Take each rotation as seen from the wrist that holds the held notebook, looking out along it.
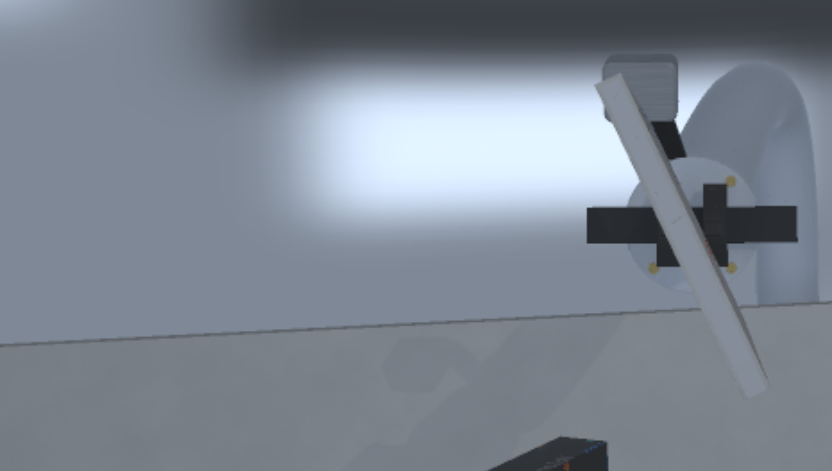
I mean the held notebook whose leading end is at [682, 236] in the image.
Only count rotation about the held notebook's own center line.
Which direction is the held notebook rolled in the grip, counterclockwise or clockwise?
Clockwise
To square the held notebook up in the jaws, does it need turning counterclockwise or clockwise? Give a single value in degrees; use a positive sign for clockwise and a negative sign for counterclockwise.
-25
